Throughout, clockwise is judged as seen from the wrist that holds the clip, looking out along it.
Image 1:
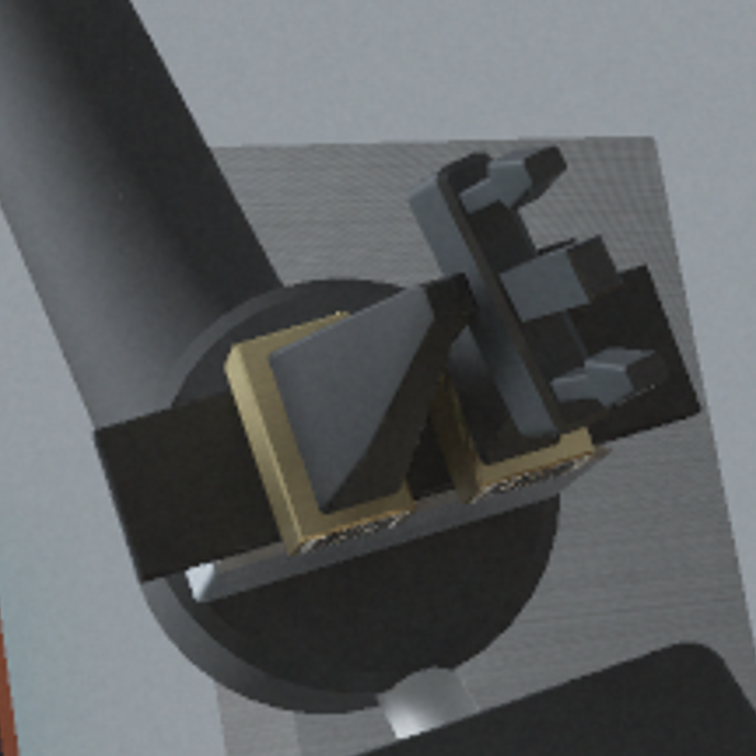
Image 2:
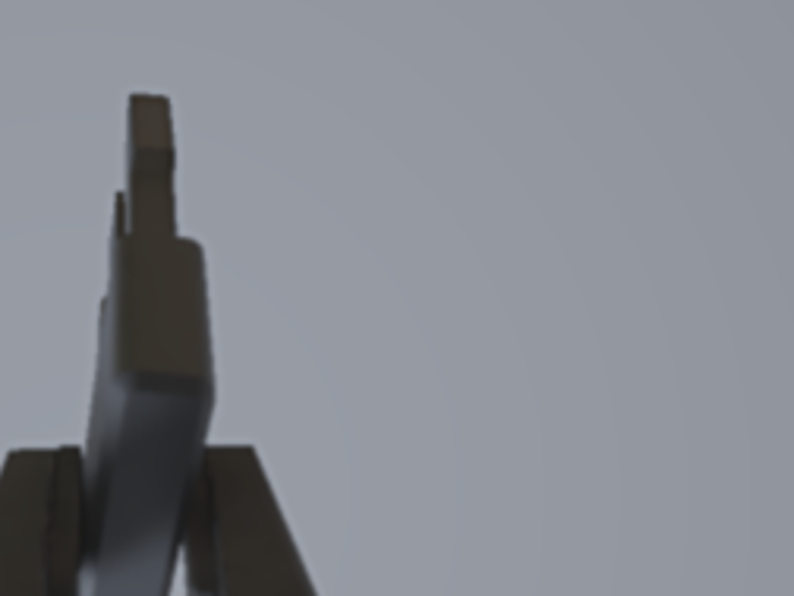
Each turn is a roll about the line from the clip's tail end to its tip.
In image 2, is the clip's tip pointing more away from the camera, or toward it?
away
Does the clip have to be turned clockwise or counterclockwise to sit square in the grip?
counterclockwise
